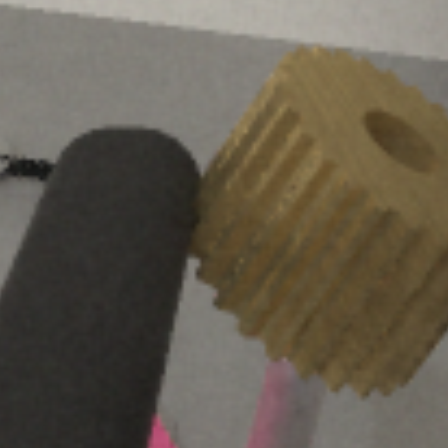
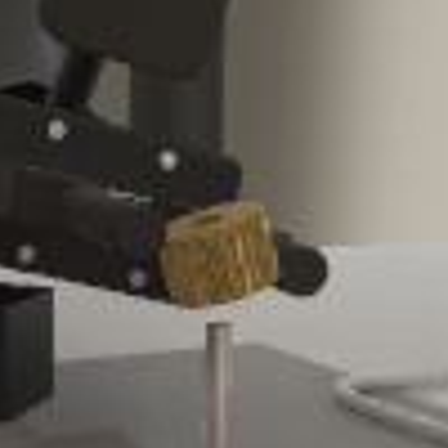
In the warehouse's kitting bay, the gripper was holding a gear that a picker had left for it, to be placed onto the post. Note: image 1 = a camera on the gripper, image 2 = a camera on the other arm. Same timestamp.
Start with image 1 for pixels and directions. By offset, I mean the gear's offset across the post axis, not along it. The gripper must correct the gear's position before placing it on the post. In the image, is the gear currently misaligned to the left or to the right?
To the left
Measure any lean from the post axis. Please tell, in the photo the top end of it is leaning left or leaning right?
right
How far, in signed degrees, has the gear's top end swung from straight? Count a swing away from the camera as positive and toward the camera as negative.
+3°
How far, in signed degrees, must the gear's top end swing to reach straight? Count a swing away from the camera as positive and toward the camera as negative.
-3°
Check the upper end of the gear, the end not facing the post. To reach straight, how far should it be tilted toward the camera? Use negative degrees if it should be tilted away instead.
3°
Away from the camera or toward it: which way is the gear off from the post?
toward
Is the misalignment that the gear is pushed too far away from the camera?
No
